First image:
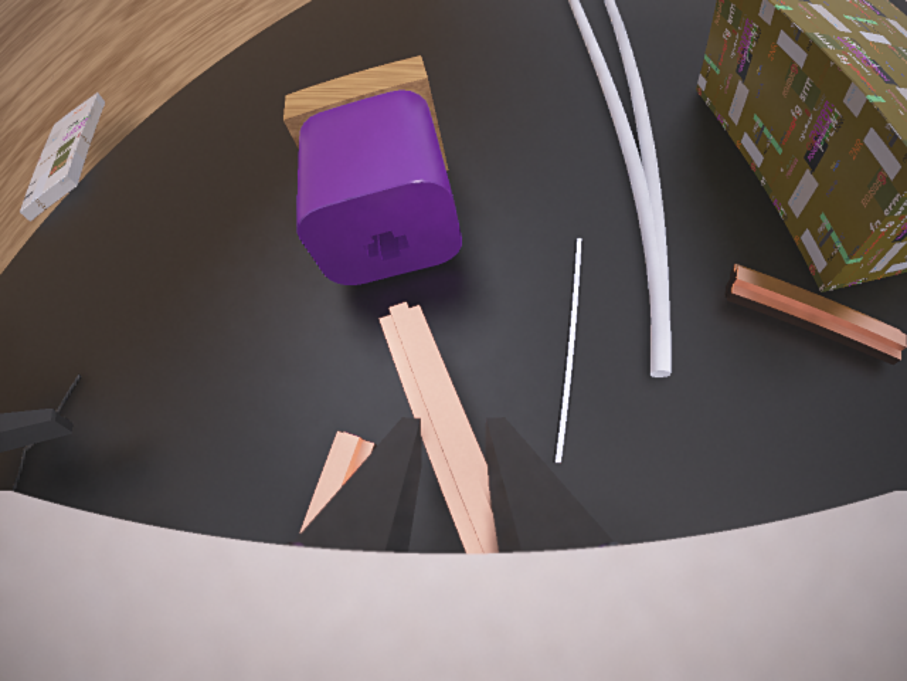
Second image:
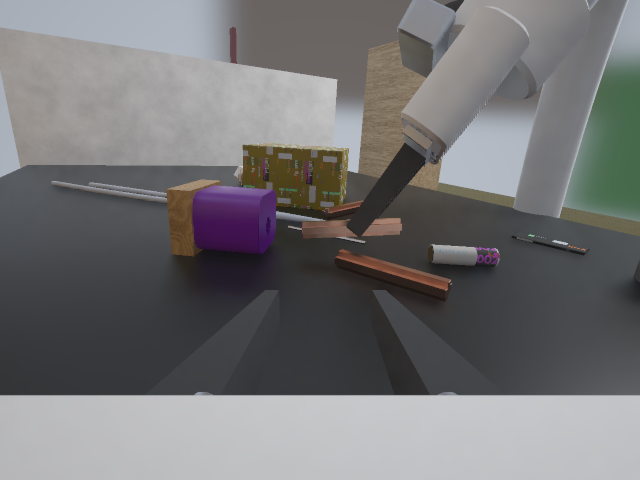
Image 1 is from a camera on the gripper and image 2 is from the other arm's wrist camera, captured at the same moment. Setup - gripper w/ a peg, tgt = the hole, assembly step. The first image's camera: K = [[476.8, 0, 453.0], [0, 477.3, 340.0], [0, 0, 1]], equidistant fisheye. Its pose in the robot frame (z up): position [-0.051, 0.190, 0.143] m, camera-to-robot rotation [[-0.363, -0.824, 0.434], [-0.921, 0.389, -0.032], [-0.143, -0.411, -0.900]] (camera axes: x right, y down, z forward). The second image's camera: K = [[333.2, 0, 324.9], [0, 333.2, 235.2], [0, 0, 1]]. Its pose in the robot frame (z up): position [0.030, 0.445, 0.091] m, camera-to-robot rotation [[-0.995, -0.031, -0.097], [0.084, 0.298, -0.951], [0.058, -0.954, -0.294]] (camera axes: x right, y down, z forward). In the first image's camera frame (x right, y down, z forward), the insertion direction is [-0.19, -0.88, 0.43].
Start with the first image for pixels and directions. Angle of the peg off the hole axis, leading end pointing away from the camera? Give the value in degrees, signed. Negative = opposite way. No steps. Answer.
6.1

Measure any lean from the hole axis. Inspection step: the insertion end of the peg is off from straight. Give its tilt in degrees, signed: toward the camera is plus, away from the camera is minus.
-6.1°

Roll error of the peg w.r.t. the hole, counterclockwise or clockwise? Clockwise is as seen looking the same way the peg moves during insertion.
clockwise

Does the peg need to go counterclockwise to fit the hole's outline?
Yes

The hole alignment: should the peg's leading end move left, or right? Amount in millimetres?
left, 1 mm

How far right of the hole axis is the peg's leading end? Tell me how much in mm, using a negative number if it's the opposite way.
1

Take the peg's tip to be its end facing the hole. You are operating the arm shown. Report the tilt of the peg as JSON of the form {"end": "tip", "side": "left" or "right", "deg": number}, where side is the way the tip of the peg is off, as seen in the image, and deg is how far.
{"end": "tip", "side": "left", "deg": 9.8}

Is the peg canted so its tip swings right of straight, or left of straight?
Left
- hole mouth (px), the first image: (386, 246)
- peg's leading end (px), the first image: (400, 316)
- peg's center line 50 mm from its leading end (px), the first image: (459, 467)
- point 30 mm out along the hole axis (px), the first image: (398, 325)
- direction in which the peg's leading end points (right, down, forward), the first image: [-0.35, -0.79, 0.50]
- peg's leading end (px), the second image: (302, 229)
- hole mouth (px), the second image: (268, 226)
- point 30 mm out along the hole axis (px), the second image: (306, 229)
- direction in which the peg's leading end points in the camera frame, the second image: [-1.00, 0.04, -0.08]
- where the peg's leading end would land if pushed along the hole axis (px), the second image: (268, 227)
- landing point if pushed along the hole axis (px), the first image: (390, 247)
